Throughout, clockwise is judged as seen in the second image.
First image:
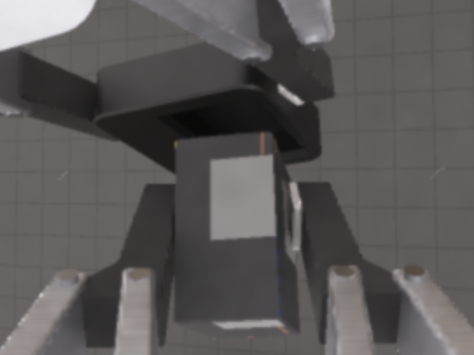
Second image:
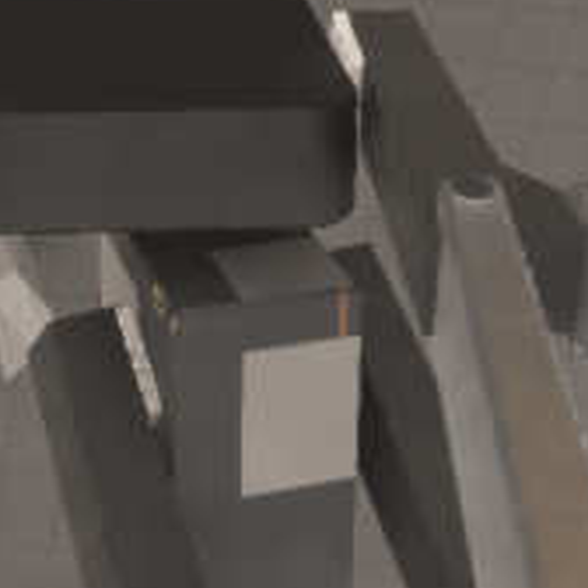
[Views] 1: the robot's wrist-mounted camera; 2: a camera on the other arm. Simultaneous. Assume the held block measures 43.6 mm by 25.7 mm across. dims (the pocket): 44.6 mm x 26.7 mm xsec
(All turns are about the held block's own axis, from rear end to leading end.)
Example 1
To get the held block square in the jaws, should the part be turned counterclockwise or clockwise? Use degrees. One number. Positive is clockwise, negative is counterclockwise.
-12
